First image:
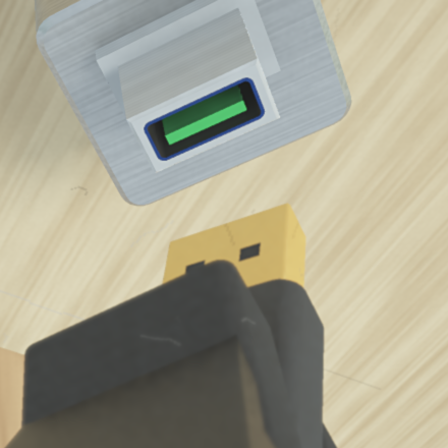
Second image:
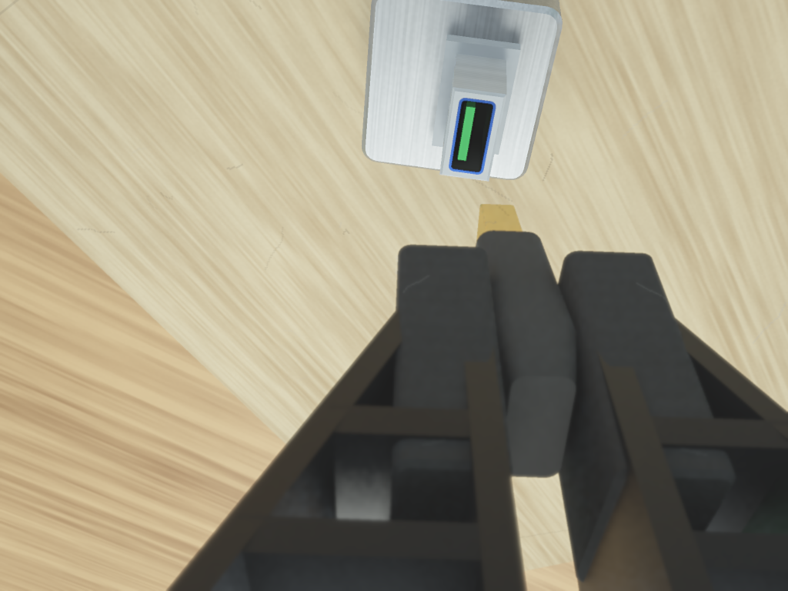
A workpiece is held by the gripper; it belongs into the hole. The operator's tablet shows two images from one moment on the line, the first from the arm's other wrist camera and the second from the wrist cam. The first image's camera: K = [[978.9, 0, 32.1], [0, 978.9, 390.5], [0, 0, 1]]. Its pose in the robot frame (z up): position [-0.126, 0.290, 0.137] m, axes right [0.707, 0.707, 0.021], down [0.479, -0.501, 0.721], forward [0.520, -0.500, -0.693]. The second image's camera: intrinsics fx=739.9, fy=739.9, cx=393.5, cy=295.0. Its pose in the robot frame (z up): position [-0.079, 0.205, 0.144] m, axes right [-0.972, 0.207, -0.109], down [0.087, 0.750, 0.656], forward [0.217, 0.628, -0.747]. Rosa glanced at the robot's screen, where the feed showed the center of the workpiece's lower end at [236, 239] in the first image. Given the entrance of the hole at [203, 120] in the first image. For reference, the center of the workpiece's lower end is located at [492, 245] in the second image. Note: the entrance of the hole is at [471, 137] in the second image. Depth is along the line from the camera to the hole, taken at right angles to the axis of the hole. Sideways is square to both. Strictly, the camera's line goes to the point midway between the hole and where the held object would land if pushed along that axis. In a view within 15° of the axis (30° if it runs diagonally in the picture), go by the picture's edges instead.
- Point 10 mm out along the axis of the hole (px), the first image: [216, 169]
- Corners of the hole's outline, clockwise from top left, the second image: [461, 99], [494, 103], [480, 172], [450, 168]
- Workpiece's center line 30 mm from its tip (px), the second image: [523, 375]
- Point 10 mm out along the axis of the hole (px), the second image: [469, 170]
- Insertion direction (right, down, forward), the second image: [0.11, -0.66, 0.75]
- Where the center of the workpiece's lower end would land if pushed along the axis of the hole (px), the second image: [494, 143]
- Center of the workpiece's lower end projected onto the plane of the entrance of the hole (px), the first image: [197, 92]
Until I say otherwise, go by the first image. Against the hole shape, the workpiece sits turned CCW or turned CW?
CCW
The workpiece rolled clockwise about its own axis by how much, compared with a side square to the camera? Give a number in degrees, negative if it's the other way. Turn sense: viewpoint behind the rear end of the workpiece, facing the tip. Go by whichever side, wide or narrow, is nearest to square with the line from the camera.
-28.2
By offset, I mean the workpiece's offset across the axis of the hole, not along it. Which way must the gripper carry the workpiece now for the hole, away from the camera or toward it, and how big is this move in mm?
Away from the camera, 4 mm.
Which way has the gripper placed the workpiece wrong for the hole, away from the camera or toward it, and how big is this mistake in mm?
Toward the camera, 4 mm.
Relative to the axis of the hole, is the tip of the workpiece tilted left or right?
Right
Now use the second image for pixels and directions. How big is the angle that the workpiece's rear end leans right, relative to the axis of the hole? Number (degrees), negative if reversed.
5.9
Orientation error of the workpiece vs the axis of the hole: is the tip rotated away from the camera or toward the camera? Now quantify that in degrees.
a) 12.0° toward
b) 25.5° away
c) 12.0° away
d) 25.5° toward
c
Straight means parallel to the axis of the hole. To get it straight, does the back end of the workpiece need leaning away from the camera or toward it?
Away from the camera
